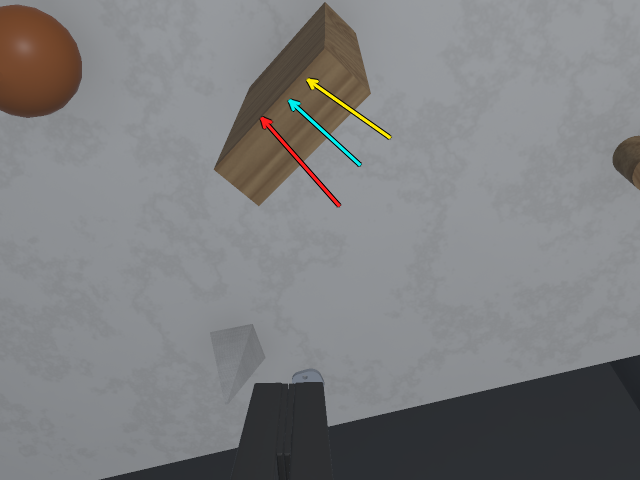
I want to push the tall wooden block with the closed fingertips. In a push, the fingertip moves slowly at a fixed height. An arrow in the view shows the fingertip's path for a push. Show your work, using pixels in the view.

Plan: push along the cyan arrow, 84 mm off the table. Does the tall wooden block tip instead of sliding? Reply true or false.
Center of mass: (296, 89)
Path: (359, 164) to (290, 101)
The push is 84 mm up, and the edge of the base is 11 mm past the center of mass.
Tipping takes table friction over about 0.1, and most tables have more.
Answer: true
